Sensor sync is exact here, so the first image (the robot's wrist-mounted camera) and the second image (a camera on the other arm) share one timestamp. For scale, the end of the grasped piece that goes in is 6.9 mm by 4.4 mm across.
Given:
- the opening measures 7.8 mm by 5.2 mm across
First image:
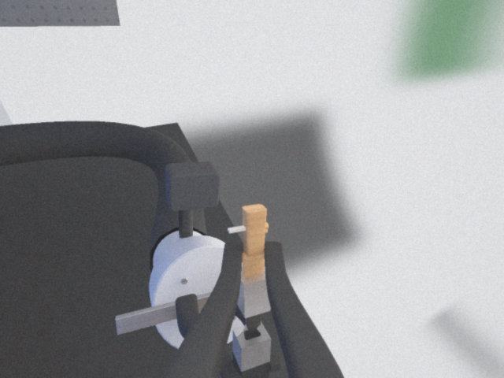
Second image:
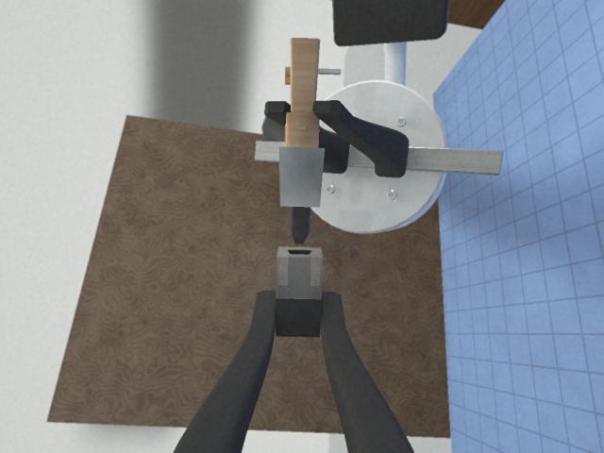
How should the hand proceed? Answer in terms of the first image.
It's lined up and straight, so slide it straight in.
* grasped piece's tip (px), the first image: (252, 328)
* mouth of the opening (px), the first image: (251, 333)
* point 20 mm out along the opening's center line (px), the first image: (252, 298)
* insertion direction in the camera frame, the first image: [-0.02, 0.95, 0.33]
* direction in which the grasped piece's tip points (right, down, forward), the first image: [-0.01, 0.95, 0.33]
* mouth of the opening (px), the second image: (299, 252)
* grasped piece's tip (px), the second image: (299, 243)
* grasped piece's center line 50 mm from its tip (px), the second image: (303, 82)
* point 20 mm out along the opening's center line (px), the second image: (301, 191)
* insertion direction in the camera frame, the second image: [-0.02, 0.98, 0.20]
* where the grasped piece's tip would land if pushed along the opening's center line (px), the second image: (298, 251)
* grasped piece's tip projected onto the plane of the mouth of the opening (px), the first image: (252, 333)
